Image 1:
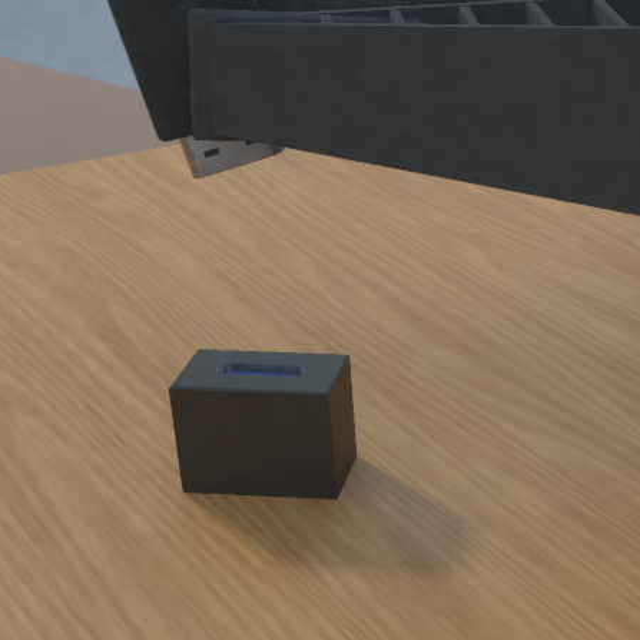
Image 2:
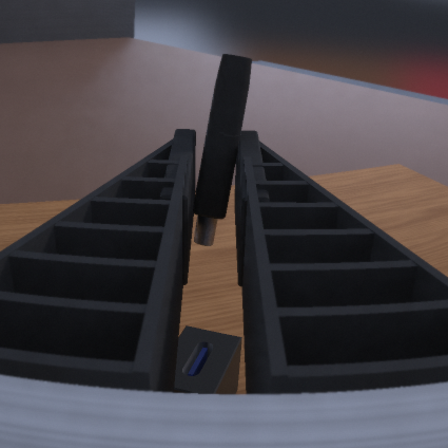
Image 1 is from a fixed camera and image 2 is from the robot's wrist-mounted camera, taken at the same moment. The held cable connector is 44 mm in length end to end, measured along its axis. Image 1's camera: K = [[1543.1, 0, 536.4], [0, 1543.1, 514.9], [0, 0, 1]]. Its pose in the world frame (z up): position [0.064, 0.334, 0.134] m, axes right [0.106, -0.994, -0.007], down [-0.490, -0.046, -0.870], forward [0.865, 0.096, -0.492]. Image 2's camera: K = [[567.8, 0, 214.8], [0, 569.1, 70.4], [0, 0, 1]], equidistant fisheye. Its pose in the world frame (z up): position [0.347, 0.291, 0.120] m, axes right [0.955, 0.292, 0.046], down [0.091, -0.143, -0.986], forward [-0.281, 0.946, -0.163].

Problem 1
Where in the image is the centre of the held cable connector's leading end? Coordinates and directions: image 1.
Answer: [239, 164]
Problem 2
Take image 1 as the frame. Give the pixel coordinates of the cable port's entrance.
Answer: [260, 369]
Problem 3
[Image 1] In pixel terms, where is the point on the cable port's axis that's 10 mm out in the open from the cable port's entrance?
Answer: [255, 317]
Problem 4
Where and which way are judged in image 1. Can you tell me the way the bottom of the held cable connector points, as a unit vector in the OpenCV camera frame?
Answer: [0.26, 0.88, 0.40]
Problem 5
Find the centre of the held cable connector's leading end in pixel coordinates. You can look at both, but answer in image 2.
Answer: [203, 238]
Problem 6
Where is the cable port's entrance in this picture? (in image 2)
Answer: [198, 358]
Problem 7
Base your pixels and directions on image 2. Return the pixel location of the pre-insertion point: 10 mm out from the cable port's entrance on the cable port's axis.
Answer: [199, 329]
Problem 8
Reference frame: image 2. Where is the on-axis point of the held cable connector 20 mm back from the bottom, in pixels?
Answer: [217, 158]
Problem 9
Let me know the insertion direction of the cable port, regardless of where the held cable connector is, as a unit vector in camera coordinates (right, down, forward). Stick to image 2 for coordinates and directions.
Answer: [-0.05, 0.99, 0.16]
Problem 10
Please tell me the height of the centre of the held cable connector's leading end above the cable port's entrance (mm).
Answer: 37 mm
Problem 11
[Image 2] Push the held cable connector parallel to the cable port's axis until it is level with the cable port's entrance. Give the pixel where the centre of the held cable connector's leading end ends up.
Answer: [198, 358]
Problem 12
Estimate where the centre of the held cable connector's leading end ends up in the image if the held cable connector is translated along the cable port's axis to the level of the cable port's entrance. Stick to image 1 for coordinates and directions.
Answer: [260, 369]
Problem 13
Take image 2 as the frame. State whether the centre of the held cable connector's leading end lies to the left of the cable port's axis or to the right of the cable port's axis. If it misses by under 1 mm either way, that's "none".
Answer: none
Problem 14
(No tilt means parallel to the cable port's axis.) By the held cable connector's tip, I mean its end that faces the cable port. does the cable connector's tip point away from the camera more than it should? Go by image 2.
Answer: no
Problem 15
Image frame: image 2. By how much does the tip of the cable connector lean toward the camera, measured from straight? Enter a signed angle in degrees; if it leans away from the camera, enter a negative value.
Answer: 14°
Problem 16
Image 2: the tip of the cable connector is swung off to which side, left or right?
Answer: left
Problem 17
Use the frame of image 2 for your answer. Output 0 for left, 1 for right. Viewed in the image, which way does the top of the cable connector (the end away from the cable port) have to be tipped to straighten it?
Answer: 0
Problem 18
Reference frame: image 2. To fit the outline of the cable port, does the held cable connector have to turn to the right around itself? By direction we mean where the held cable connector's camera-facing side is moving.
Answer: no
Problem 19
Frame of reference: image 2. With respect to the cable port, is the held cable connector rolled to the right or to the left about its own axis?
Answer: right
